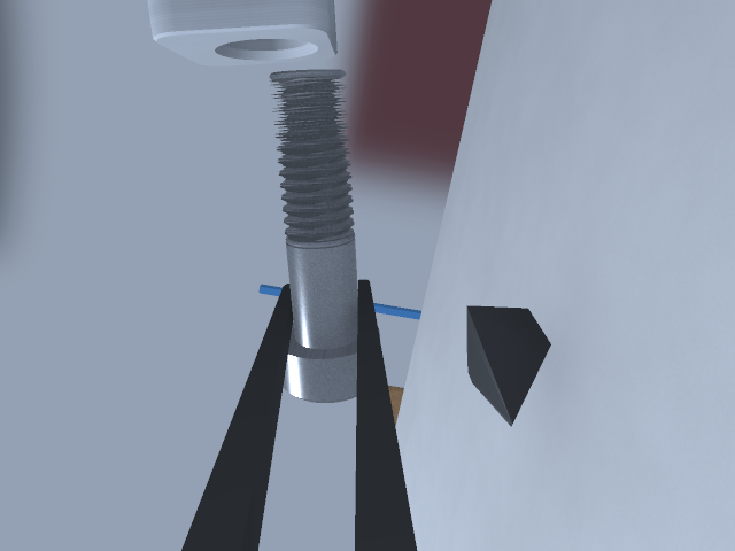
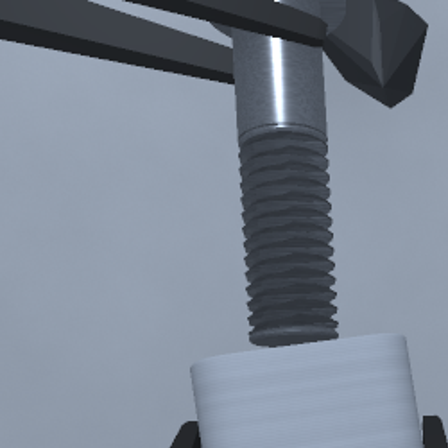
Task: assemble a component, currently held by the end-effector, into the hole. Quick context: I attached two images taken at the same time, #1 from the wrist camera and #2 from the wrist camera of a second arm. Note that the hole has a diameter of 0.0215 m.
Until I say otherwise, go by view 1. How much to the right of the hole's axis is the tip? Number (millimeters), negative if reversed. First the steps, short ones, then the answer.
Tip at (307, 71), hole at (267, 50)
Gap along the axis ≈ 5.6 mm
Pushed straight in, it lands at (305, 47)
Its miss has a component of 38.2 px right
Scale that way ≈ 4.04 px/mm
Offset = 38.2 / 4.04 = 9.5 mm
=> 9.5

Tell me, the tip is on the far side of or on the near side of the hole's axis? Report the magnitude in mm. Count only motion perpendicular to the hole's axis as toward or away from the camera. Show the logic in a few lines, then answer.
View 1: tip at (307, 71), hole at (267, 50)
View 2: tip at (294, 341), hole at (302, 360)
Let g be the gap along the axis, d the offset away from view 1's camera, and s the offset to the right in view 1
s ≈ 9.5 mm
In view 1 it looks 5.1 mm out along the axis: 0.98 g + 0.19 d - 0.01 s = 5.1
In view 2 it looks -1.1 mm across the axis (right is positive): 1.0 d + 0.07 s = -1.1
Solving: g = 5.6 mm, d = -1.8 mm
=> Near side, 1.8 mm

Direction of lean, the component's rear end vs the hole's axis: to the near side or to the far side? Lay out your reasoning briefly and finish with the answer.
Tip at (307, 71)
50 mm back along its center line: (322, 261)
If it were straight, that would be at (322, 265)
The difference has a component of 3.6 px to the far side
At about 0.73 px/mm, that's 3.6 / 0.73 = 4.9 mm
Its rear end leans asin(4.9 / 50) = 6° that way, so its tip points to the near side
=> Far side

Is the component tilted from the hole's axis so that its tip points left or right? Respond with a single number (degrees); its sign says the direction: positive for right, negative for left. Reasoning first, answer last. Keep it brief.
Tip at (307, 71)
50 mm back along its center line: (322, 261)
If it were straight, that would be at (322, 265)
The difference has a component of 1.0 px right
At about 3.59 px/mm, that's 1.0 / 3.59 = 0.3 mm
Its rear end leans asin(0.3 / 50) = 0° that way
=> 0

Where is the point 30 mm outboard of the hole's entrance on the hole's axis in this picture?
(278, 172)

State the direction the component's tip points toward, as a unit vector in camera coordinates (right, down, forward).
[-0.05, -0.94, -0.32]

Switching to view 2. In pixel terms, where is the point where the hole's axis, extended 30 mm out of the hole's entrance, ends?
(280, 215)

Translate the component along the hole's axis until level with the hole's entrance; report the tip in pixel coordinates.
(298, 367)
